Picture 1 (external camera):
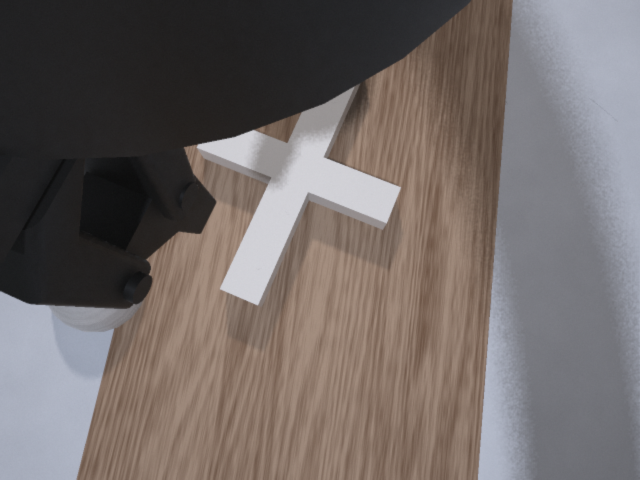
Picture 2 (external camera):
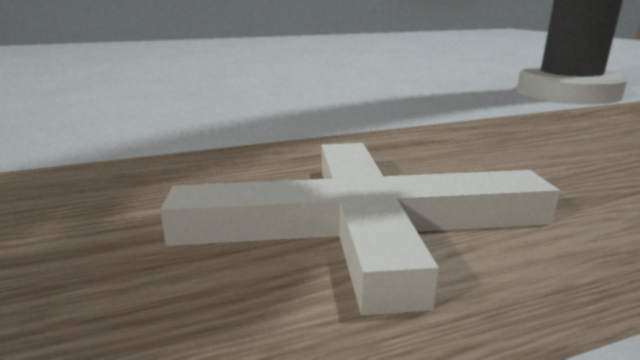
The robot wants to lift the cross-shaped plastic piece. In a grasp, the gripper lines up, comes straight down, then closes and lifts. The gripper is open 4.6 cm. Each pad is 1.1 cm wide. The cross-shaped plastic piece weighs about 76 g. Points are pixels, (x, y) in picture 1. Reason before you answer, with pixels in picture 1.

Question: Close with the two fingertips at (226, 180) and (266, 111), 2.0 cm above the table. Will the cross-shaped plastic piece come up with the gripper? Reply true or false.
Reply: Way in: clear.
Between the pads: nothing. They close 0.4 cm short of it.
Answer: false
